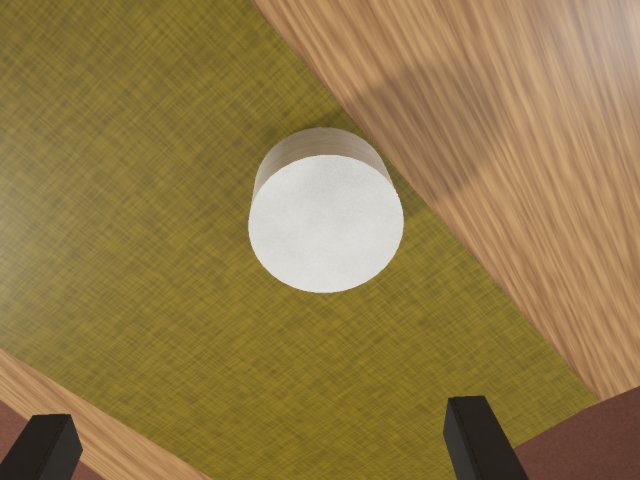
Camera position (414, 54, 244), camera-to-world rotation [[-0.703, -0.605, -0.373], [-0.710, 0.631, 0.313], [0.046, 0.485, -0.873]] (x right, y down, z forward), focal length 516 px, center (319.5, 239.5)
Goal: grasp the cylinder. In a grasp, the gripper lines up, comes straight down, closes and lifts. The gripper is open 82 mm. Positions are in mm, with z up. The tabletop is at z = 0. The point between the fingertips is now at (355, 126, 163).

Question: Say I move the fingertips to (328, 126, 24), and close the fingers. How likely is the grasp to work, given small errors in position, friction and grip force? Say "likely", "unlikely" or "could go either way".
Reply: likely

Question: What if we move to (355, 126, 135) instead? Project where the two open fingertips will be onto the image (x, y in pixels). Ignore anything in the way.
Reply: (115, 347) and (418, 335)

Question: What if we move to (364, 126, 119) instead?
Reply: (105, 293) and (387, 283)
